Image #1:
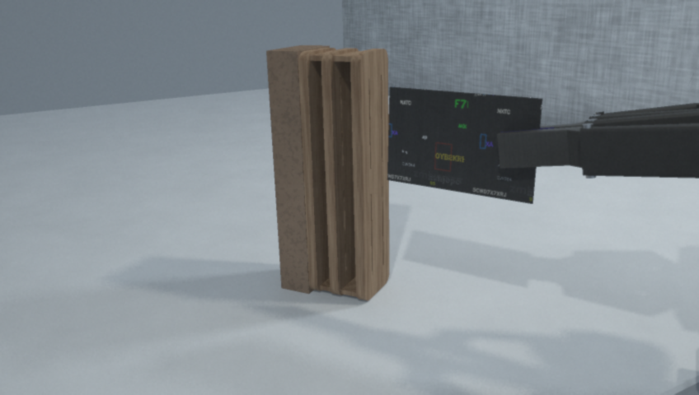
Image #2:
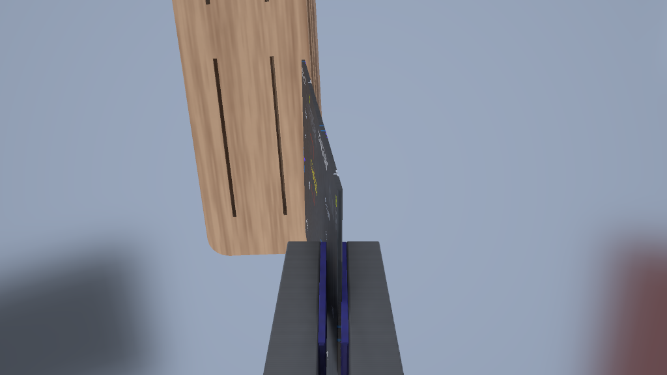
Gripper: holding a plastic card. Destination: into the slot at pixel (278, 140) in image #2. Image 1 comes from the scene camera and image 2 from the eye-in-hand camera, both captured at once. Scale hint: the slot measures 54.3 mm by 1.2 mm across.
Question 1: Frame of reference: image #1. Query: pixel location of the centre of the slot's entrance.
(370, 124)

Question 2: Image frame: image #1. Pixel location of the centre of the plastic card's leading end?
(388, 134)

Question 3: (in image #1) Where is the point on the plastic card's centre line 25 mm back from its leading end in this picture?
(428, 139)

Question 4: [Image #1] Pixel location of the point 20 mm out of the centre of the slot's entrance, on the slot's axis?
(401, 127)

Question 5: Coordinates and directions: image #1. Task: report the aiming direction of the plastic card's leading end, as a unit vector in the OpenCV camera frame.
[-0.84, -0.16, 0.52]

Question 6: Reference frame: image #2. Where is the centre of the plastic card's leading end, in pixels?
(305, 150)

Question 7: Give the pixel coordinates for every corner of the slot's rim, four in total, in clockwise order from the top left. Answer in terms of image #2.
(269, 59), (274, 59), (286, 212), (283, 212)

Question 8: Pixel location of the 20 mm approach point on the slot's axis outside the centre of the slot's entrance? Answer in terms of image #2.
(273, 165)

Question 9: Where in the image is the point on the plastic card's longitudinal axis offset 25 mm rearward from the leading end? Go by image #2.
(311, 185)

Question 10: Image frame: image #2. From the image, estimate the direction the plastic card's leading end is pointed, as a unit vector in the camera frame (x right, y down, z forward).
[-0.11, -0.42, 0.90]

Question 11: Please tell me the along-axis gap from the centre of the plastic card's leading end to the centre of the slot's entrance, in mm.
15.9

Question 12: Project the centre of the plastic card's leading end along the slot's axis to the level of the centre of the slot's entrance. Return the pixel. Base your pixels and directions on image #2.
(307, 130)

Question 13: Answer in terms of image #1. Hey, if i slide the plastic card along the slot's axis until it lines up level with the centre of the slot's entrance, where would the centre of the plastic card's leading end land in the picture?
(363, 132)

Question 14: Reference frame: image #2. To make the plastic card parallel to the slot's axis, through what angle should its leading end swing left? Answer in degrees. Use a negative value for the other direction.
-6

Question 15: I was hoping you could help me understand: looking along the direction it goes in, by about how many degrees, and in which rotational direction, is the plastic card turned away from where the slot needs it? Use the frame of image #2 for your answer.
2° clockwise

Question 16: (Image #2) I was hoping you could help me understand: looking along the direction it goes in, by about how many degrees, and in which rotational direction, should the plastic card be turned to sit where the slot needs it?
2° counterclockwise

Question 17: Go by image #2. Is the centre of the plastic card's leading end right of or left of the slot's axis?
Right

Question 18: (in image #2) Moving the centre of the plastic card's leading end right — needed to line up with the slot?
No

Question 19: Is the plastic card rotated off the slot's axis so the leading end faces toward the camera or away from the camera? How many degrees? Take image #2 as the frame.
2° away

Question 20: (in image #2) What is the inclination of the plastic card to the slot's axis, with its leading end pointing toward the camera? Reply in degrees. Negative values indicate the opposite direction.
-2

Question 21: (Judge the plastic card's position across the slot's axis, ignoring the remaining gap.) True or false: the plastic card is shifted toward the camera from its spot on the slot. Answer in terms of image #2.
True

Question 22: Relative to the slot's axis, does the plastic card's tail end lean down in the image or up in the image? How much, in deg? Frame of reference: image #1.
2° down

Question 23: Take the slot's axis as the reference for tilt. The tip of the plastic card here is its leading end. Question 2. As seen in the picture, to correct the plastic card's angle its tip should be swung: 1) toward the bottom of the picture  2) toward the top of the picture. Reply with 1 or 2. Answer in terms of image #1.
1
